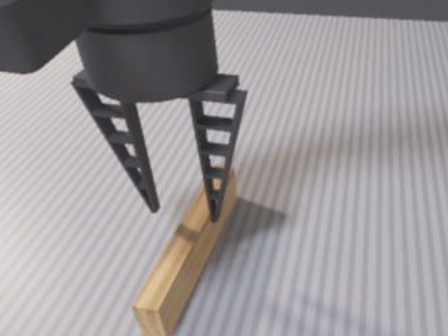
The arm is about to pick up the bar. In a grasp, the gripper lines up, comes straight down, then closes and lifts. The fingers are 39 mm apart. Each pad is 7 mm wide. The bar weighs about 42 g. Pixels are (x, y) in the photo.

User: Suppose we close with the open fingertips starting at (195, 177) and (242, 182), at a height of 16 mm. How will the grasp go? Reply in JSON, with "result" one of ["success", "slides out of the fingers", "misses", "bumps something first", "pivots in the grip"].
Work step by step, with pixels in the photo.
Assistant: Way in: clear.
The fingers overlap it by 14 mm from their tips.
Width at the pads: 15 mm
Once gripped, the pads press on it head-on.
Weight: about 42 g
Center of mass: (194, 240), 70 mm horizontally from the middle of where it's gripped
The pads can hold that.
Answer: {"result": "success"}
